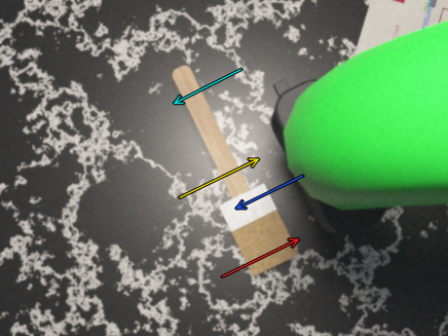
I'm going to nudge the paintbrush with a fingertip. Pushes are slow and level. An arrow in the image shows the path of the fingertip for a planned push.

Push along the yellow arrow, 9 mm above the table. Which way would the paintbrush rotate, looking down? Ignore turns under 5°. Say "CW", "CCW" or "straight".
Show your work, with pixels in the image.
The push goes from [179, 197] to [257, 159].
In the image, it goes mostly right.
The center of mass is at [237, 187].
The push's line passes above the center of mass.
Pushing right, above the center of mass, turns it clockwise.
Answer: CW
